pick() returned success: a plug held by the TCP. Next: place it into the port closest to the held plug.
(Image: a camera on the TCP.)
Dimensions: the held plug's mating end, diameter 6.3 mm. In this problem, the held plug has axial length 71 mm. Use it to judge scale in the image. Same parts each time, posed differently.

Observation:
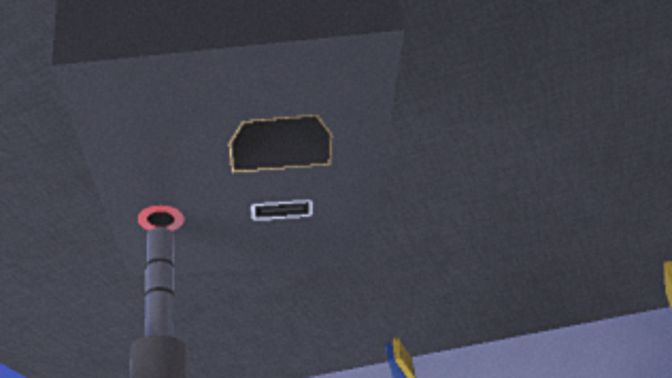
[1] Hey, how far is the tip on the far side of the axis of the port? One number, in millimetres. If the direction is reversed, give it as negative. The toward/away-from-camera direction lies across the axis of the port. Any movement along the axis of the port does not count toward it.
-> 0.0

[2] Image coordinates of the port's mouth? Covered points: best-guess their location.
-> [160, 219]

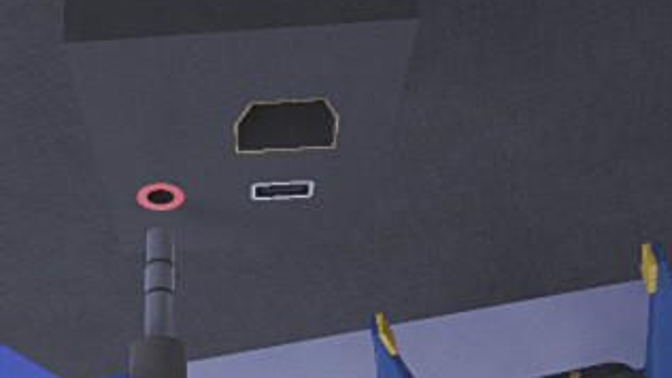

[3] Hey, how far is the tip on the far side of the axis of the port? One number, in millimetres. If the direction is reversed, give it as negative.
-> 2.3

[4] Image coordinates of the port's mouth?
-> [160, 197]
